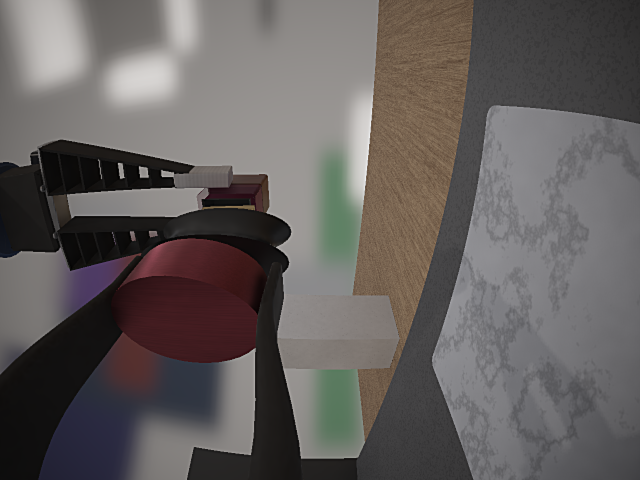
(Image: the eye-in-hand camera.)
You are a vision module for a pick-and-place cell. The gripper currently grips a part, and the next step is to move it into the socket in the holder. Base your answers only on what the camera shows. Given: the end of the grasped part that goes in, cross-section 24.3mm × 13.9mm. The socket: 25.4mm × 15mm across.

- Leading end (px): (230, 219)
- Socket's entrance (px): (227, 213)
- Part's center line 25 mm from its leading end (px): (217, 245)
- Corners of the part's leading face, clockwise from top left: (205, 206), (253, 205), (255, 231), (209, 232)
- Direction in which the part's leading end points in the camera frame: [-0.05, -0.46, 0.88]
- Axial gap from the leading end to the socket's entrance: 18.0 mm
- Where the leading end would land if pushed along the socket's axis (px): (240, 204)
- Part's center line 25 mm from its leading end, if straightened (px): (212, 246)
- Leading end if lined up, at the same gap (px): (215, 228)

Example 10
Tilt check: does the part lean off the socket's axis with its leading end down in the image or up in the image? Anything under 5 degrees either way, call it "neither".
neither

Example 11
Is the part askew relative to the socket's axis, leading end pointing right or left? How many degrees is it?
Left, 5 degrees

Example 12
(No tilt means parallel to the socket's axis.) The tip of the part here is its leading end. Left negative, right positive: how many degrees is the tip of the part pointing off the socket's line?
-5°

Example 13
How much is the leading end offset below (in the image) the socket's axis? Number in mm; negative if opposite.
-5.0

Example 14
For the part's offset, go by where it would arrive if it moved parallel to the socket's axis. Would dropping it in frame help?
Yes

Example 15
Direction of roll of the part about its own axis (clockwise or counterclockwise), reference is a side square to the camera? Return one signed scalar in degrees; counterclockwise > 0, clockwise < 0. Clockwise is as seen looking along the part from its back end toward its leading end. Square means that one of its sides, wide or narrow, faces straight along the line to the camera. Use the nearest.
32
